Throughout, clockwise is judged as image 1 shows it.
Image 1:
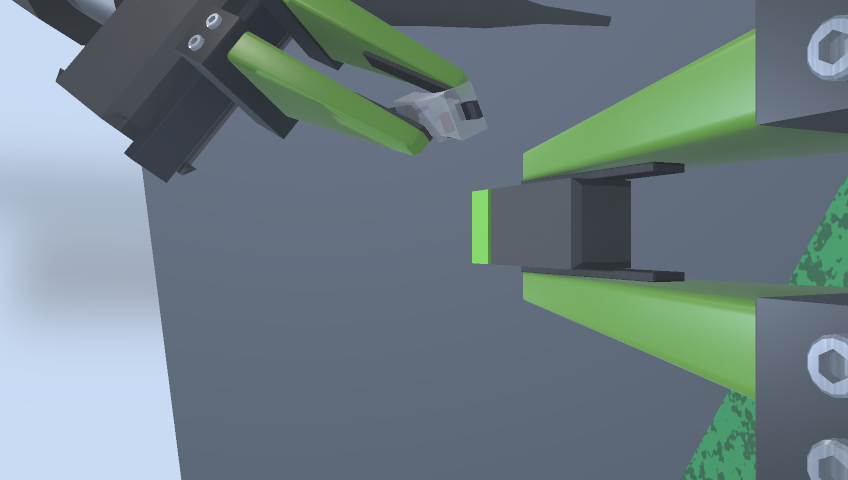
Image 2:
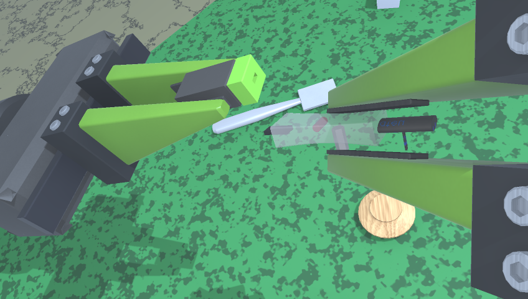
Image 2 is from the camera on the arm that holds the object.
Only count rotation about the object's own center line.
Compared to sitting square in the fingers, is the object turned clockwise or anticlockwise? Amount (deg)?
27° clockwise

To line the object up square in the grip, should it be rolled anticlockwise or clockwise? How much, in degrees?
27° anticlockwise

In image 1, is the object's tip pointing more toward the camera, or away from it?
Toward
